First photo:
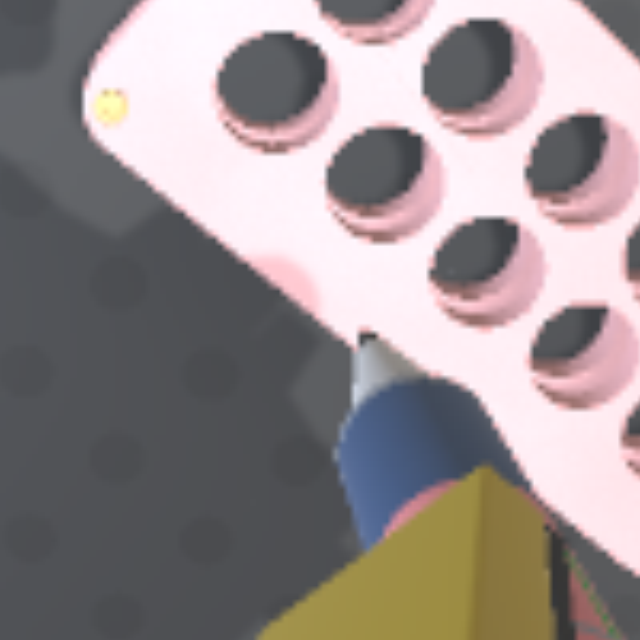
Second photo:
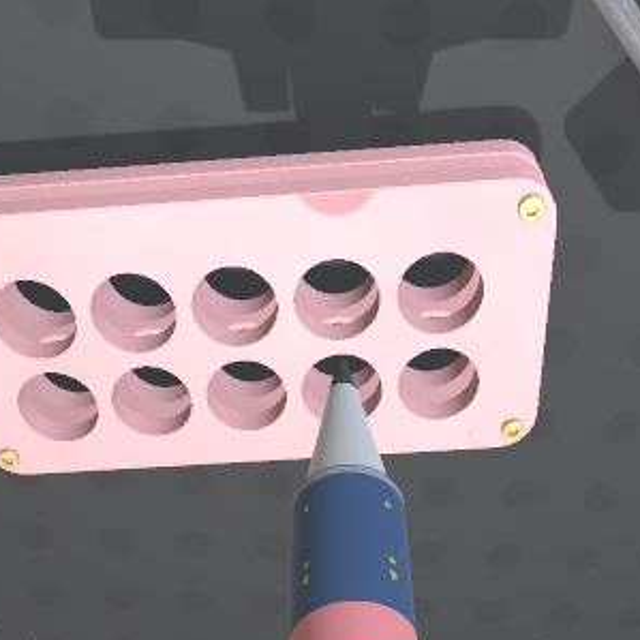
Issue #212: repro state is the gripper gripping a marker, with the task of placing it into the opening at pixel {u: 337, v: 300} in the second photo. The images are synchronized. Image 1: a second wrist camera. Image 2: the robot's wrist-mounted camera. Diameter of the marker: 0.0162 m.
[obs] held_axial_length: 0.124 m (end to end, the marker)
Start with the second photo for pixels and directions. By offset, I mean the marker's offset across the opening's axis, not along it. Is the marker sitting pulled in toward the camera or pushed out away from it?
Pulled in toward the camera, 11 mm.
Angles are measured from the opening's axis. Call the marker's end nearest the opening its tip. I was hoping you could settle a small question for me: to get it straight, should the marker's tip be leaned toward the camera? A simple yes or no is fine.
No
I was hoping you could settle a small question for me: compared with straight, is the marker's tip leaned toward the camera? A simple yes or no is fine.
Yes
